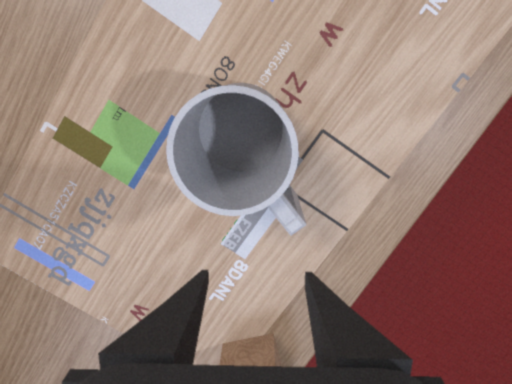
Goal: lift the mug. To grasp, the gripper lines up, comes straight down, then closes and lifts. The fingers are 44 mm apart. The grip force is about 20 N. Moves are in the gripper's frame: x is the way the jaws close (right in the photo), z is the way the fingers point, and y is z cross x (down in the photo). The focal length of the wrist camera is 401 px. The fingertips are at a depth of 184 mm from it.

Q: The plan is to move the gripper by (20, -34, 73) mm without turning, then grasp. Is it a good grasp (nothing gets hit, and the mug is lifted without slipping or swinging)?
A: Yes.

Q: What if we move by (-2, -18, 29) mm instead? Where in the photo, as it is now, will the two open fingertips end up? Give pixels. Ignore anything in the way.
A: (211, 218) and (297, 219)

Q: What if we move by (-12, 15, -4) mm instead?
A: (181, 309) and (277, 311)

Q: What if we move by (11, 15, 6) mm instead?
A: (233, 297) and (323, 299)

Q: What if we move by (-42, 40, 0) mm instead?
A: (124, 349) and (215, 351)
